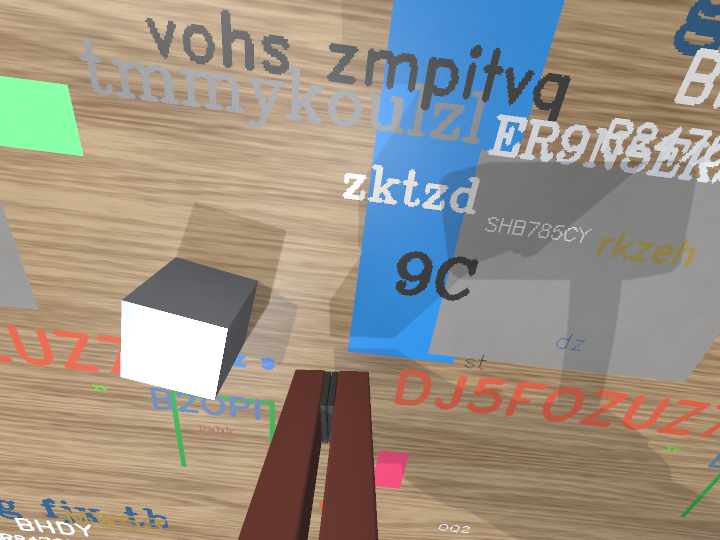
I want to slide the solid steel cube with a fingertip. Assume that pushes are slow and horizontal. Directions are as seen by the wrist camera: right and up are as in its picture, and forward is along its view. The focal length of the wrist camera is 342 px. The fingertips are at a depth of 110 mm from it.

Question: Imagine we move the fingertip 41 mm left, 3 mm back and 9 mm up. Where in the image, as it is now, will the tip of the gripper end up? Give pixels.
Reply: (201, 364)

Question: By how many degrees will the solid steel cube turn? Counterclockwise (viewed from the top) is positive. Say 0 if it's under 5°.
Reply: -33
